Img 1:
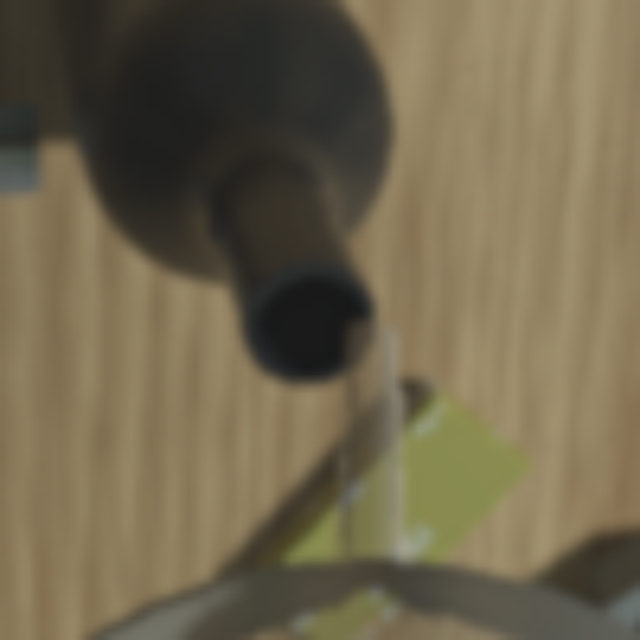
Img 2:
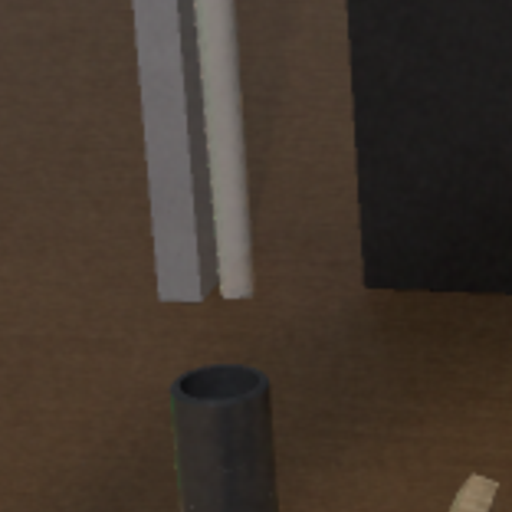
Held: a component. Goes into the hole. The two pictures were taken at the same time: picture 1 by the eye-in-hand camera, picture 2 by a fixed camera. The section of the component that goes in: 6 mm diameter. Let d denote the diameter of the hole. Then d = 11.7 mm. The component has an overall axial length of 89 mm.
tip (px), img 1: [371, 341]
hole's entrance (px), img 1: [310, 326]
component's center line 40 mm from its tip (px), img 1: [370, 571]
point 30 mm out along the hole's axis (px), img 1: [360, 458]
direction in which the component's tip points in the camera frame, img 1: [0.00, -0.49, 0.87]
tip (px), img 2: [238, 295]
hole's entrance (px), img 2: [219, 382]
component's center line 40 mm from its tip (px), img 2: [215, 14]
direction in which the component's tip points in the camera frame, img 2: [0.08, 0.99, 0.08]
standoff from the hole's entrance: 15.3 mm
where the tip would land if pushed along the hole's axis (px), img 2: [245, 394]
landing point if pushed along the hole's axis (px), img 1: [345, 280]
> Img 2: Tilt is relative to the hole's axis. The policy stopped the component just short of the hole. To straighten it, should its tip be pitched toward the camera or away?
Its tip should be pitched away from the camera.
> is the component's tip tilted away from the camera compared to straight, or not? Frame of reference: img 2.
no
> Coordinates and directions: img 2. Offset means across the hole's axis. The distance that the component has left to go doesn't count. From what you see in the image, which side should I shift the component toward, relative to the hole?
The left
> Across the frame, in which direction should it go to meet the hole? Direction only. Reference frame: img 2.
left
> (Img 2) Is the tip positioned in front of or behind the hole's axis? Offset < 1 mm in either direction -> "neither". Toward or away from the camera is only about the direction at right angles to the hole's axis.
in front
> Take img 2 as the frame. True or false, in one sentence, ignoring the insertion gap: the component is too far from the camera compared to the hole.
False, it is not too far from the camera.
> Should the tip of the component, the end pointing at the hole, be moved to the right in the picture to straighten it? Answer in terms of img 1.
No
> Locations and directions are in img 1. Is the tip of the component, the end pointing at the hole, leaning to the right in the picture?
Yes
